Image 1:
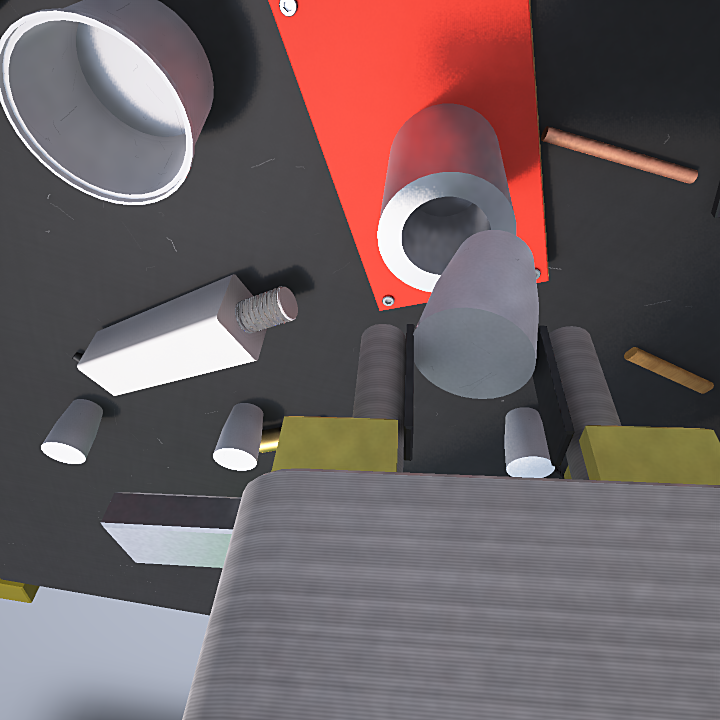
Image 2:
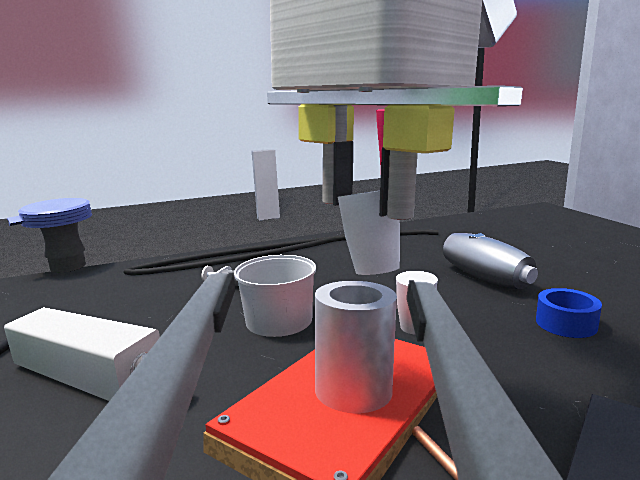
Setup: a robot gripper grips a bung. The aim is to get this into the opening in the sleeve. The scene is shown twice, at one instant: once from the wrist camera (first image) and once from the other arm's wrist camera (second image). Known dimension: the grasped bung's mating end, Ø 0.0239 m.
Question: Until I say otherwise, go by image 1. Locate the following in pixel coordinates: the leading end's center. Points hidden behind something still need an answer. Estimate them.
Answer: (493, 264)
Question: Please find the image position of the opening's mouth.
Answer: (445, 238)
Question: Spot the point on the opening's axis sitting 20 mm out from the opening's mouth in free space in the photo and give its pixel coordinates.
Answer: (446, 281)
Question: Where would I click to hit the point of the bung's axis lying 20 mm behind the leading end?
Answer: (481, 314)
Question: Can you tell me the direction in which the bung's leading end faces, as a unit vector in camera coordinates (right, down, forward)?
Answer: [0.31, -0.68, 0.66]
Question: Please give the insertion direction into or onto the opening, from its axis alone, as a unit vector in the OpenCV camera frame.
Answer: [0.11, -0.70, 0.71]
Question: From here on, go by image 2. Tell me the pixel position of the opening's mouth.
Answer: (355, 294)
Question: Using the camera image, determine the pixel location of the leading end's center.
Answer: (377, 270)
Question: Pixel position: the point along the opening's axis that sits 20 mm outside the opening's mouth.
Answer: (356, 252)
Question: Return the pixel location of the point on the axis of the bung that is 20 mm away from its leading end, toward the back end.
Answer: (371, 224)
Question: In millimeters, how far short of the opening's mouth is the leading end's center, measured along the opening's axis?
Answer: 14.2 mm
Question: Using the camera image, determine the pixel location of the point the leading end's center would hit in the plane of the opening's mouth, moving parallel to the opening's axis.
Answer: (376, 300)
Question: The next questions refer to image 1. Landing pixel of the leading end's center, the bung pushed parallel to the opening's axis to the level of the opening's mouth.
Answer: (489, 234)
